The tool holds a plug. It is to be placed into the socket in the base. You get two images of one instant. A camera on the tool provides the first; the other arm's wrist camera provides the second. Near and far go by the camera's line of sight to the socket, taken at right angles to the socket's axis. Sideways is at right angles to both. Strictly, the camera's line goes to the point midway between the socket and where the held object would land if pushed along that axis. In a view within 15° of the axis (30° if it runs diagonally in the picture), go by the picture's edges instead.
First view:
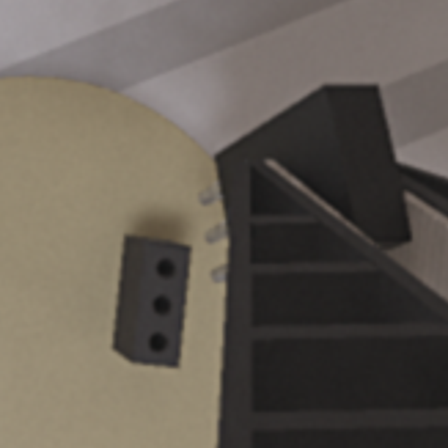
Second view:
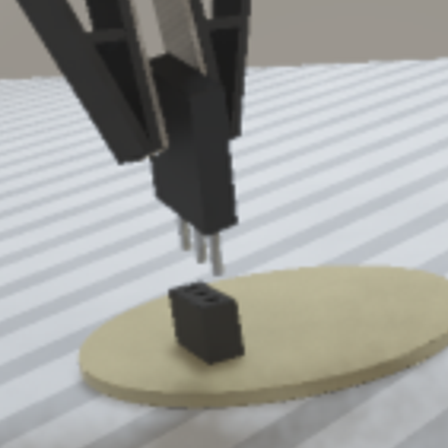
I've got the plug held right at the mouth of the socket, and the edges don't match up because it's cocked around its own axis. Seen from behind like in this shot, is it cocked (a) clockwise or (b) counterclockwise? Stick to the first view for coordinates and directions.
b
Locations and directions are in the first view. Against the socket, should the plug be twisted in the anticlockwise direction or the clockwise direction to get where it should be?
clockwise
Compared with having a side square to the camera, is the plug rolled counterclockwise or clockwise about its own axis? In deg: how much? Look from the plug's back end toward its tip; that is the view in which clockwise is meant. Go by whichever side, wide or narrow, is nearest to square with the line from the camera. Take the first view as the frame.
clockwise, 22°
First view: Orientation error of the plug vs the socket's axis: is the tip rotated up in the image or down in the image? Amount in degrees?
down, 19°
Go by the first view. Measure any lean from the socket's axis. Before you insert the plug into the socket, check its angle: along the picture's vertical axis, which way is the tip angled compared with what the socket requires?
Down
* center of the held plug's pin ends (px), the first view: (211,236)
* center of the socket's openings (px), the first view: (163,305)
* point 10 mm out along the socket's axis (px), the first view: (188,317)
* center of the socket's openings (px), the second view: (201,293)
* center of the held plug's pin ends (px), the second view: (202,260)
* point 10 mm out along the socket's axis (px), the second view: (192,238)
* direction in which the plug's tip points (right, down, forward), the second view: [0.04, 0.84, 0.54]
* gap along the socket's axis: 9 mm
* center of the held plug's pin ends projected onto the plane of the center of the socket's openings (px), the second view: (209,308)
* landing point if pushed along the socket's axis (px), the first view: (188,230)
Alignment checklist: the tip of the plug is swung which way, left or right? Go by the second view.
left
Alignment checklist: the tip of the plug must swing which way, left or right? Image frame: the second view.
right
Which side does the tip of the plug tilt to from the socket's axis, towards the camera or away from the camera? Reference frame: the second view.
away
